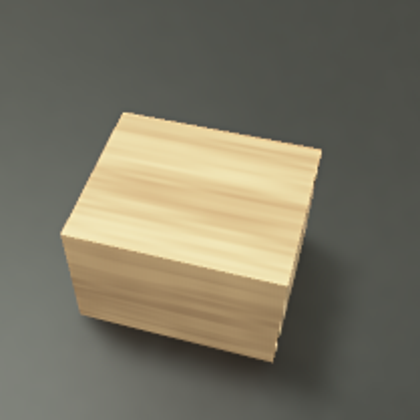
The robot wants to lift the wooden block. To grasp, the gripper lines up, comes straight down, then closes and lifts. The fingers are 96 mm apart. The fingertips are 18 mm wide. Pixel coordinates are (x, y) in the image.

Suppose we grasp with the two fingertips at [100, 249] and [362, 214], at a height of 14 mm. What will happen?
A finger hits the wooden block on the way in.
